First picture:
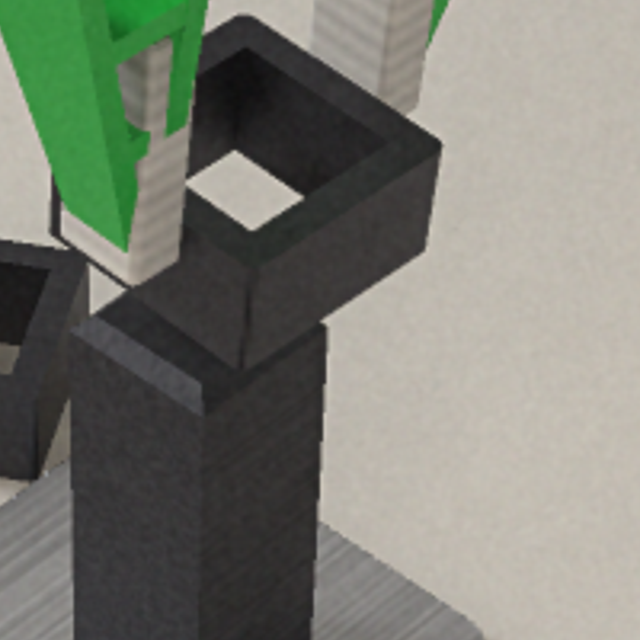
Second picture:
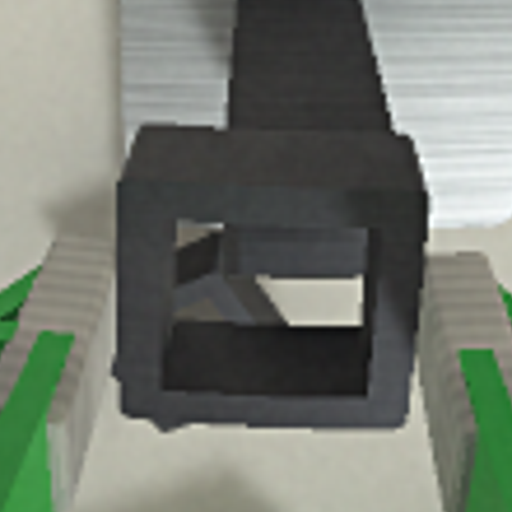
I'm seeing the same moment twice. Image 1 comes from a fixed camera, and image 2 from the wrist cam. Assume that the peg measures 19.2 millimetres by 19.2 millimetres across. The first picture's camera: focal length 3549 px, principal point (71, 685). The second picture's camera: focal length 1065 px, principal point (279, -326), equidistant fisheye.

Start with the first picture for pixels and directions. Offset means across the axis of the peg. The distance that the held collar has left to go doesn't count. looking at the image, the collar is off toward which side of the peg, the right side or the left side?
the right side

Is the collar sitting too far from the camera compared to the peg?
Yes

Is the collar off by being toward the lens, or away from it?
Away from the lens, 2.3 mm.

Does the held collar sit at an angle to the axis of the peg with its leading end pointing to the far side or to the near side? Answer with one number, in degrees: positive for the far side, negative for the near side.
1.3
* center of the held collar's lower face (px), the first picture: (237, 240)
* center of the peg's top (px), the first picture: (198, 314)
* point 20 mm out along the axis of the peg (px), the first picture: (201, 163)
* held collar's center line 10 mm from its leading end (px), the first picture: (245, 165)
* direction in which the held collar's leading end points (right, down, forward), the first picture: [-0.05, 0.66, 0.75]
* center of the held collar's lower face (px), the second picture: (270, 247)
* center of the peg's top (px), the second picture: (308, 220)
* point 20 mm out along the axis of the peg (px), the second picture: (315, 322)
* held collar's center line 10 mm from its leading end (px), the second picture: (268, 295)
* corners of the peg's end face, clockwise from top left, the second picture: (241, 161), (379, 162), (372, 273), (240, 273)
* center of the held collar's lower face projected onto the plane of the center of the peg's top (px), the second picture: (270, 210)
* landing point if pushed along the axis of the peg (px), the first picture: (235, 299)

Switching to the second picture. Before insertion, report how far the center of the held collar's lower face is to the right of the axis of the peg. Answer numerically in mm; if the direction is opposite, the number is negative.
-4.2

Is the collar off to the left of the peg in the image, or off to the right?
It's off to the left.
